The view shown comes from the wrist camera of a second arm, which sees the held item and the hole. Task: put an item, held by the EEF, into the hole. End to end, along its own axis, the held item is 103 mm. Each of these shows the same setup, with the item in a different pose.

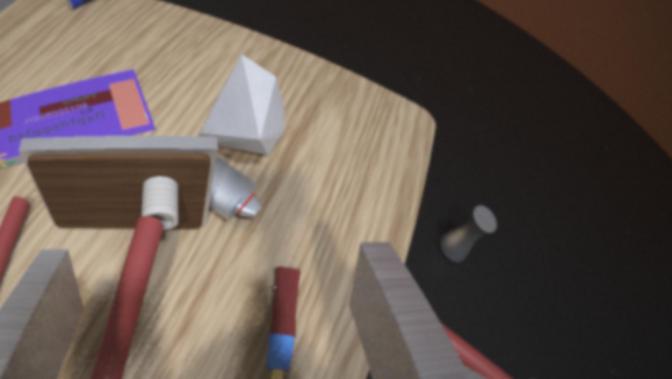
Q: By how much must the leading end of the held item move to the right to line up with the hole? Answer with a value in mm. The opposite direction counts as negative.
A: 3.6
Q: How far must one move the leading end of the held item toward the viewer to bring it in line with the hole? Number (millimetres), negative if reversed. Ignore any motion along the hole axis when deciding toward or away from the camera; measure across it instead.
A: -1.2
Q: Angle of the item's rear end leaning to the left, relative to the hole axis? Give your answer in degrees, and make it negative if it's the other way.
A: 13
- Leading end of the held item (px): (150, 223)

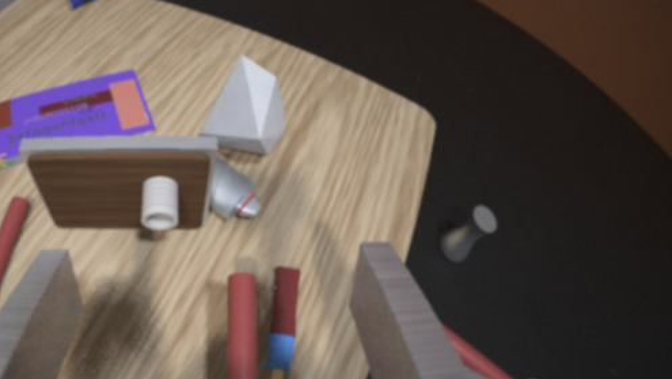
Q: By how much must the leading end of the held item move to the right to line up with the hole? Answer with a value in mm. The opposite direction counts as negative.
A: -32.1
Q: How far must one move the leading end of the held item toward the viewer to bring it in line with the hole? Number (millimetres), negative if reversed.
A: 3.6
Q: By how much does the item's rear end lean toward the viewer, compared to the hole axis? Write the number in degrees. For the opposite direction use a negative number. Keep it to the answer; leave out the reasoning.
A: 0
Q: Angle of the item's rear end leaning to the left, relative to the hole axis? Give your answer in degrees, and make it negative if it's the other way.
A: 2
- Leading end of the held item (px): (241, 277)
